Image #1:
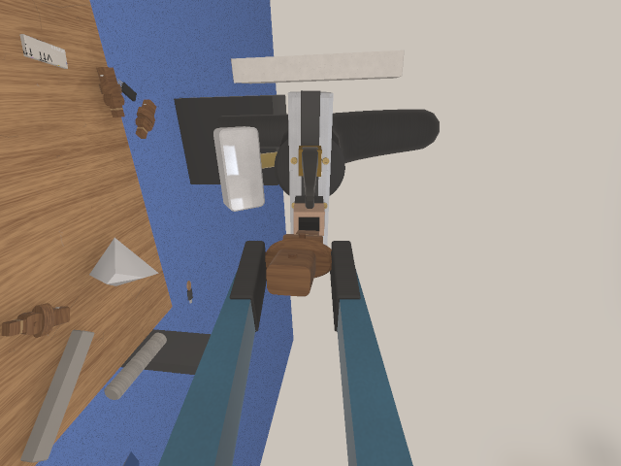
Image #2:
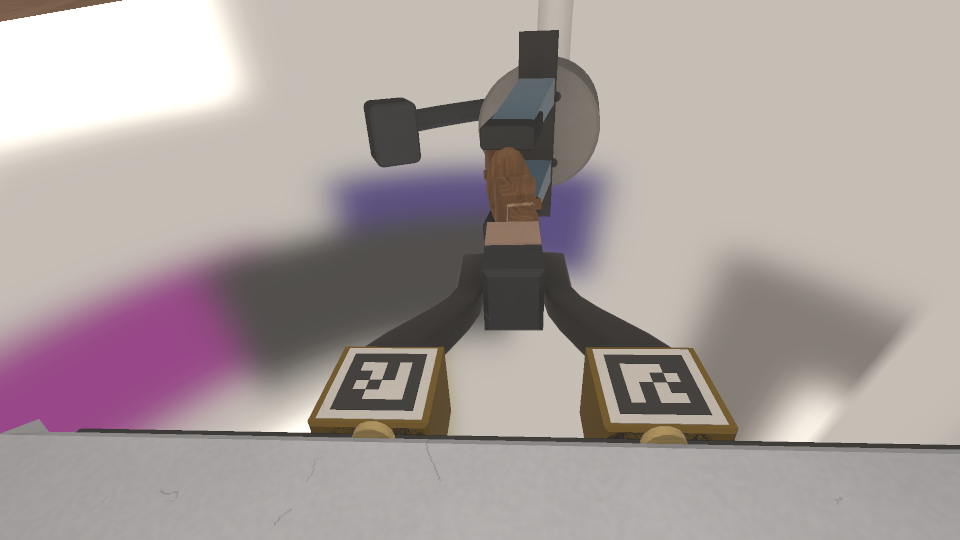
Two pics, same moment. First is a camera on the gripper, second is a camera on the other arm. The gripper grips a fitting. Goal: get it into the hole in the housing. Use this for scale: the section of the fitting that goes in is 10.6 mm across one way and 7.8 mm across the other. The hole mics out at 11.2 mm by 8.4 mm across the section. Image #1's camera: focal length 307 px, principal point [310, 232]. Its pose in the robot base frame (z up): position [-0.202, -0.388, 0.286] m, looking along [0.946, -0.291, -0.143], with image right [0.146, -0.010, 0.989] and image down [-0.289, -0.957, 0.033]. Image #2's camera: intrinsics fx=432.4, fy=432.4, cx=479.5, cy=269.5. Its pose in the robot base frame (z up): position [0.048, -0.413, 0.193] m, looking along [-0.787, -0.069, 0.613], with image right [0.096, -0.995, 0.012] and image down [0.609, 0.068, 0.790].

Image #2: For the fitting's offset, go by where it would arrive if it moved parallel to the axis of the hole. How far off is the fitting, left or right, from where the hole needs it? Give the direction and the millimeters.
3.7 mm right
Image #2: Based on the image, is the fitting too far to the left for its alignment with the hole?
No
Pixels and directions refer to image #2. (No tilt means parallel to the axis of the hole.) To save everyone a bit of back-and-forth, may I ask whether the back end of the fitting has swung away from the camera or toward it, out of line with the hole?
Toward
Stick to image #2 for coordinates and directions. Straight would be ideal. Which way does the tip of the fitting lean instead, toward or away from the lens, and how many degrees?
Away from the lens, 8°
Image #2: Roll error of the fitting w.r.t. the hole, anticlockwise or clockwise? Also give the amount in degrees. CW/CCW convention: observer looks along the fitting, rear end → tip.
Anticlockwise, 1°
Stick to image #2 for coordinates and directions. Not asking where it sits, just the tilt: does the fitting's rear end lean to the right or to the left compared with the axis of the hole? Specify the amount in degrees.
Left, 9°
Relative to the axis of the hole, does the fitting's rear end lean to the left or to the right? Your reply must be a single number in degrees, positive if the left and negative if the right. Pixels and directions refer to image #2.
9
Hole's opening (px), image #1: [308, 224]
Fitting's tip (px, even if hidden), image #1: [308, 237]
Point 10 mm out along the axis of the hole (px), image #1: [308, 232]
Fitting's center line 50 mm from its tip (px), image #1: [288, 279]
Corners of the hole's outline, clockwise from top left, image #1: [298, 216], [319, 217], [319, 231], [298, 231]
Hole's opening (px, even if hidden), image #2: [512, 248]
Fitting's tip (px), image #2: [525, 235]
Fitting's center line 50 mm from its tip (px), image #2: [500, 165]
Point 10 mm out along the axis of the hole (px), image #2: [512, 233]
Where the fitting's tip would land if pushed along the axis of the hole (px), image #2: [526, 247]
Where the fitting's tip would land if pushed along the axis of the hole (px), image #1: [308, 230]
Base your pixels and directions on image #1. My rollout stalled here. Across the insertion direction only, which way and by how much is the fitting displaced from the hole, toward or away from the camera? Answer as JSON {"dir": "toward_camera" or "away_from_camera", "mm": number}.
{"dir": "away_from_camera", "mm": 3.6}
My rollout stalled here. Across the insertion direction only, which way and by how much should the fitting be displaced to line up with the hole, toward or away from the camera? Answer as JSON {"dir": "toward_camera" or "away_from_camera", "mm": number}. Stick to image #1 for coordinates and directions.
{"dir": "toward_camera", "mm": 3.6}
